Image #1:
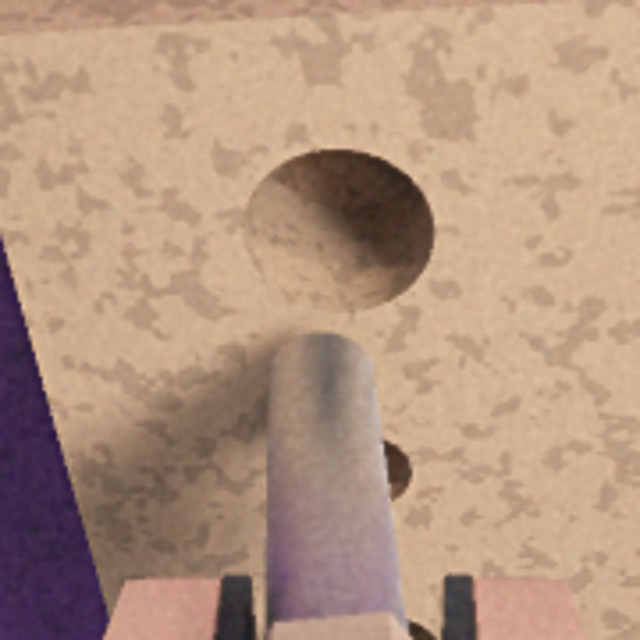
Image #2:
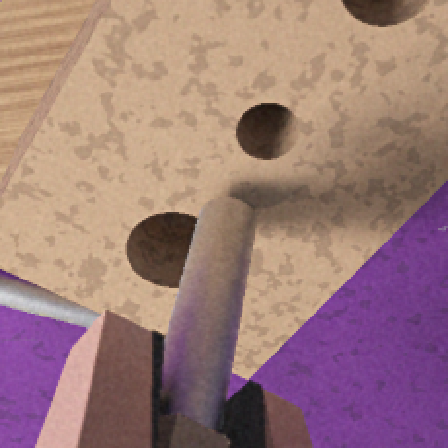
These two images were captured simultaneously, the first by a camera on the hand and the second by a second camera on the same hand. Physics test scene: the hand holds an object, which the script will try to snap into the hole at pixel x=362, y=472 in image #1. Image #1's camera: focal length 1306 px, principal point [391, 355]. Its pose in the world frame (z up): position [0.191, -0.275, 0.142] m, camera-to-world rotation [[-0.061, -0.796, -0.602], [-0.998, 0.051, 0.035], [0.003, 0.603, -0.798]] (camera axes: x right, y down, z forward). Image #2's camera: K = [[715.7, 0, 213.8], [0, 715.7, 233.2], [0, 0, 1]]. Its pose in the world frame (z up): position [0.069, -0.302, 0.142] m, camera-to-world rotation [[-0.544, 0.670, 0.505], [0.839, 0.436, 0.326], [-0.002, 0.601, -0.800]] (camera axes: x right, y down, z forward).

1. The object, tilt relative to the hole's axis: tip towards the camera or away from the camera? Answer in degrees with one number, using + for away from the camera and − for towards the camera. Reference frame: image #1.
9.9
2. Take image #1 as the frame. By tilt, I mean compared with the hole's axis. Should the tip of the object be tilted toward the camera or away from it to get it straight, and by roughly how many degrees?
Toward the camera, 9.9°
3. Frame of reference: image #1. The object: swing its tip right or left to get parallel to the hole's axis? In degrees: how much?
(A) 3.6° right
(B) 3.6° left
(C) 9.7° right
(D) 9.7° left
A
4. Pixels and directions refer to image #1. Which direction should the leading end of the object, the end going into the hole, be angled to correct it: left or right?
right
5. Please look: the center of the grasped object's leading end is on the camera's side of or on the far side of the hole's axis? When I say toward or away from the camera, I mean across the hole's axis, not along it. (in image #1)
Camera's side
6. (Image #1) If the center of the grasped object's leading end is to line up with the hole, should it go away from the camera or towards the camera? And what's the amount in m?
0.0138 m away
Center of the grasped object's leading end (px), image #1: [321, 378]
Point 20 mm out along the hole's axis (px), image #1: [359, 636]
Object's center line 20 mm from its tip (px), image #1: [328, 509]
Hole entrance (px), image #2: [267, 131]
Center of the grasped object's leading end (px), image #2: [228, 219]
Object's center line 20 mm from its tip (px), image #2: [206, 317]
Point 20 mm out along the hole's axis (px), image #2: [277, 210]
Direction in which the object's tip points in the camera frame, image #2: [0.16, -0.66, 0.73]
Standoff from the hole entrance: 0.0034 m
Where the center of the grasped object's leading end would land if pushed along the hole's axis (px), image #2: [227, 206]
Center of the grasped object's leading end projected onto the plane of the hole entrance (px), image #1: [322, 354]
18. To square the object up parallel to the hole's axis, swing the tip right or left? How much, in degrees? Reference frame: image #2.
9.5° left
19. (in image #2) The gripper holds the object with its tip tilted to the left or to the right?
The tip is tilted to the right.
